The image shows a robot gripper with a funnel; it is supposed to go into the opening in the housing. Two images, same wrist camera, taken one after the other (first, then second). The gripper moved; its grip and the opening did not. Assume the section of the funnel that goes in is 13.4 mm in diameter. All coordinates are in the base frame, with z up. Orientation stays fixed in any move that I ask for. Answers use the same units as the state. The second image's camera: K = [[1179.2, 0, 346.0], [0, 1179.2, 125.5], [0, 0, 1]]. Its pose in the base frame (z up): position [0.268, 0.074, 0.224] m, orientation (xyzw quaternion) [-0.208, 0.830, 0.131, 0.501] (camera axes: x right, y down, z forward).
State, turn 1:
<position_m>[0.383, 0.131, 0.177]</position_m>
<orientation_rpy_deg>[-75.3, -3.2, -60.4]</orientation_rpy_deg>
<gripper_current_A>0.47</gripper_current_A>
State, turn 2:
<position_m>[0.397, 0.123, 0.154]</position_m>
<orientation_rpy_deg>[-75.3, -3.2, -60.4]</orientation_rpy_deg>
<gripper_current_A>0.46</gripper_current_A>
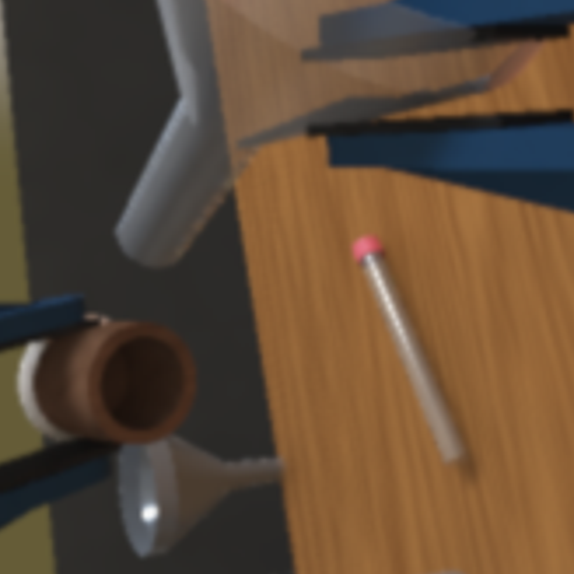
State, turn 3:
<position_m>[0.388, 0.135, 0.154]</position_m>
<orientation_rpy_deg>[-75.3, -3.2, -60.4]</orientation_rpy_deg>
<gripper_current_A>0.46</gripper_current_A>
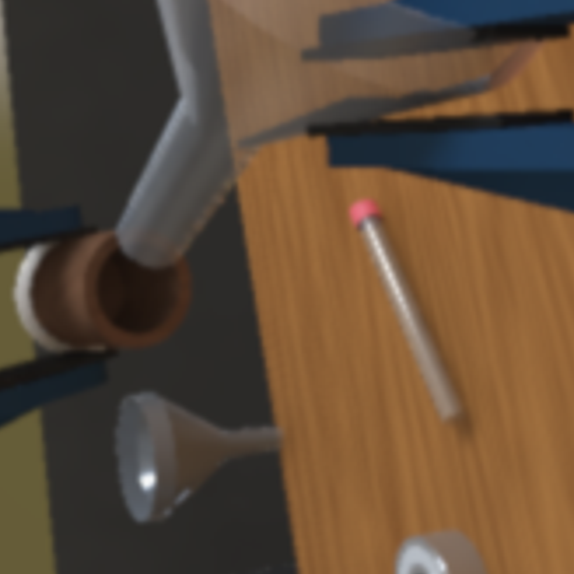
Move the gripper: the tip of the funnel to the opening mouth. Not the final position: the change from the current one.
[0.000, 0.009, 0.000]
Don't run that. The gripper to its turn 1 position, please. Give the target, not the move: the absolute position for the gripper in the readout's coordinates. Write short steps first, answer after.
Now at [0.388, 0.135, 0.154]
Move by [-0.005, -0.004, 0.023]
x: 0.388 - 0.005 = 0.383
y: 0.135 - 0.004 = 0.131
z: 0.154 + 0.023 = 0.177
=> [0.383, 0.131, 0.177]
